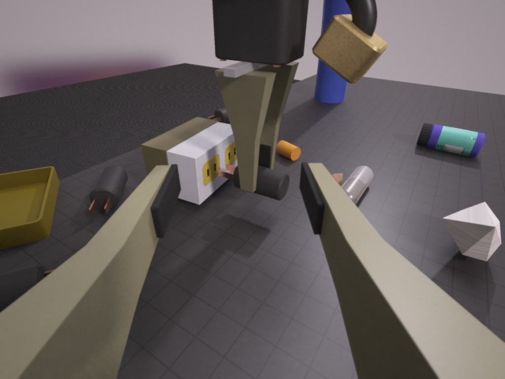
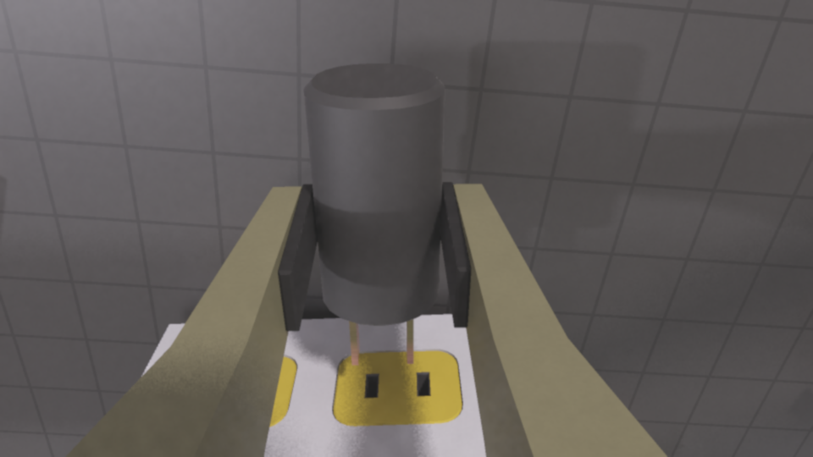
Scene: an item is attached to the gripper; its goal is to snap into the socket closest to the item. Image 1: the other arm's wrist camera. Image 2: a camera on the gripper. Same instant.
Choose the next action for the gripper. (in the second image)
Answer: Swing the item's back end 2° left, pivoting on its leading end. Move the item 3 mm right and 1 mm farther from the camera. Then guide it straight in.
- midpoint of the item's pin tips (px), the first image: (222,169)
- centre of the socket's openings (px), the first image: (211,169)
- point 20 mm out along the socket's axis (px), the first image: (229,174)
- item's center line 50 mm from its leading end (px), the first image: (268,182)
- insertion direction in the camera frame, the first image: [-0.90, -0.24, 0.36]
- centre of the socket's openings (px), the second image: (397,384)
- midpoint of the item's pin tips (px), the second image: (383,356)
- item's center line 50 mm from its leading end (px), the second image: (376,160)
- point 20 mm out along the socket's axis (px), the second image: (393,321)
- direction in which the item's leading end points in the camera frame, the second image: [0.00, 0.86, 0.50]
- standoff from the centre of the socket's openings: 11 mm
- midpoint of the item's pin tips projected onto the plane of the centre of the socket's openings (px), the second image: (385,389)
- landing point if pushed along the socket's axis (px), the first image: (213,167)

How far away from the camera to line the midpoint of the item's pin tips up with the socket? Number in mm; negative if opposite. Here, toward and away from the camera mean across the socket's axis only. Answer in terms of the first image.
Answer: -2

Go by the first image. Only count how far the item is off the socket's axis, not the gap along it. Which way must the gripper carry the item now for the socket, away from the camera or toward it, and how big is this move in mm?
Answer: Toward the camera, 2 mm.

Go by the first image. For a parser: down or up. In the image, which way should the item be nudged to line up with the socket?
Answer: down

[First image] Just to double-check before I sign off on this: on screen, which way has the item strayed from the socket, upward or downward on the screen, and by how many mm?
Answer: Upward, 3 mm

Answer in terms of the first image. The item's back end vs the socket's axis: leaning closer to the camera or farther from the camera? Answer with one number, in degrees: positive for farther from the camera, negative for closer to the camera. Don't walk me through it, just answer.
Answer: -2

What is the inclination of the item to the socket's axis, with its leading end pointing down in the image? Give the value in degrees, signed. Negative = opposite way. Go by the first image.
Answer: -1

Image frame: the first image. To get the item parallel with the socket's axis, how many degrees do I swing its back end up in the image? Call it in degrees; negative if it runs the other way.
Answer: 1
